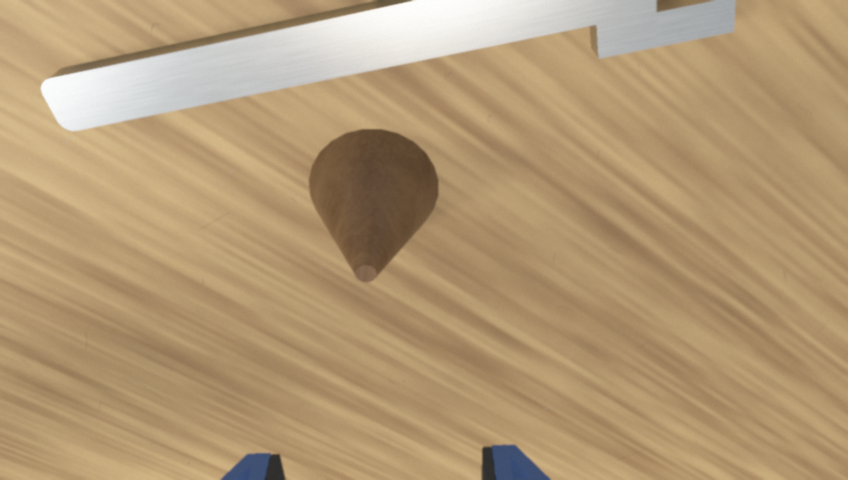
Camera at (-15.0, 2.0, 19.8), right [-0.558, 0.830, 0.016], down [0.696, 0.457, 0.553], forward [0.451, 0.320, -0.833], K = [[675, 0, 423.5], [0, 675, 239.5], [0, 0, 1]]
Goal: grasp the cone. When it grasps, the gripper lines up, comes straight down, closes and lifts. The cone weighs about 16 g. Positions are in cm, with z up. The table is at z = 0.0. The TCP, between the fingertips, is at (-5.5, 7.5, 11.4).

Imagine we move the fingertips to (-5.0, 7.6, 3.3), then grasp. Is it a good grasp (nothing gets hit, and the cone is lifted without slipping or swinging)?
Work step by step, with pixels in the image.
Open fingertips: (323, 255) and (450, 250)
Their height above the table: 3.3 cm
Way in: clear.
The fingers overlap it by 1.5 cm from their tips.
Width at the pads: 1.6 cm
Once gripped, the pads press on it about 20° from head-on.
Weight: about 16 g
Center of mass: (372, 209), 0.3 cm horizontally from the middle of where it's gripped
The pads can hold that.
Answer: Yes.
